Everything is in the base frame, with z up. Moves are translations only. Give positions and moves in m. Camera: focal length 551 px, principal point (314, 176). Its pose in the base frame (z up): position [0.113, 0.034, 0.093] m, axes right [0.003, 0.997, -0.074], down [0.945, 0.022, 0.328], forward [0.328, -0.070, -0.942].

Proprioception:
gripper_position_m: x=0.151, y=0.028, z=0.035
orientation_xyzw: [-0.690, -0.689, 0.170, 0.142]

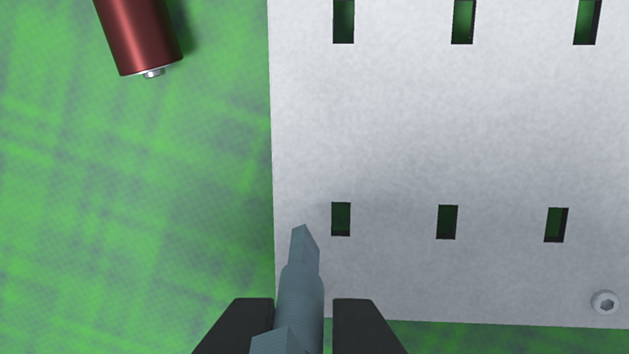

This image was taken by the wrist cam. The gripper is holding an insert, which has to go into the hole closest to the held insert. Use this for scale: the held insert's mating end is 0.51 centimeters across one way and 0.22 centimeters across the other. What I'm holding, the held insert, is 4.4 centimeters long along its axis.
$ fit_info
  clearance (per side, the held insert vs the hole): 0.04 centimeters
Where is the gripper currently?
x=0.151, y=0.028, z=0.035
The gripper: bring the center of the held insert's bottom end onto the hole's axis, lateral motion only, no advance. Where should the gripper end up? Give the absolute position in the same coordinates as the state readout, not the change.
x=0.151, y=0.033, z=0.035
